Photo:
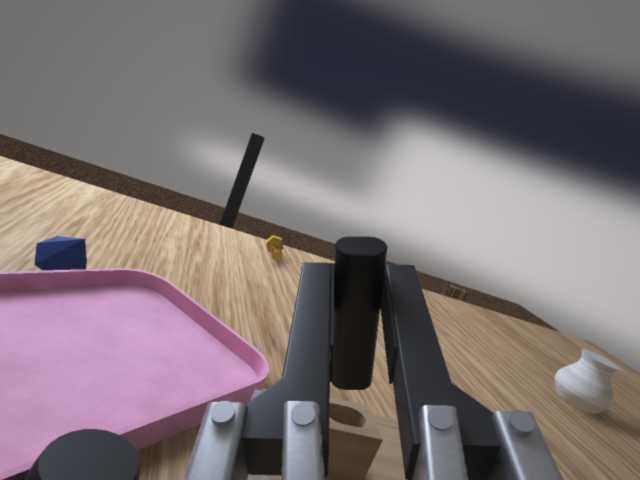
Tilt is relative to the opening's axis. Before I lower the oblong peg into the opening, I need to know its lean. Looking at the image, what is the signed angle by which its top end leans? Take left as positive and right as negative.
12°
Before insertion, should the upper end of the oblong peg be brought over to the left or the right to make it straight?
right
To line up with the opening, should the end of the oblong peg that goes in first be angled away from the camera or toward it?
toward
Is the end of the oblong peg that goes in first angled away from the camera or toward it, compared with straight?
away
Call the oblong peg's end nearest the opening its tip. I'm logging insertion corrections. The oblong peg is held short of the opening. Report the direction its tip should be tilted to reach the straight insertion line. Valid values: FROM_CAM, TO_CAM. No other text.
TO_CAM
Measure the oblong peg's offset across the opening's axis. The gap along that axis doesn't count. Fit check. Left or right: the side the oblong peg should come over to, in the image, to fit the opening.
Right
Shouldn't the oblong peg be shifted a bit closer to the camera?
No
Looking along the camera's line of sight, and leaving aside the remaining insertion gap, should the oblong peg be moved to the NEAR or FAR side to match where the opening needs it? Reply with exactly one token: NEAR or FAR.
FAR
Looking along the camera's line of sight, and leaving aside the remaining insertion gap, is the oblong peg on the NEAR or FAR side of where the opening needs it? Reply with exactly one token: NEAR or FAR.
NEAR
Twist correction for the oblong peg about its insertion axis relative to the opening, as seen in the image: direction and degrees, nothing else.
counterclockwise 9°
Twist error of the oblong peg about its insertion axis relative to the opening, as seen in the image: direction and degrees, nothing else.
clockwise 9°
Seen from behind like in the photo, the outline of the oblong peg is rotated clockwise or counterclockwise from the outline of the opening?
clockwise
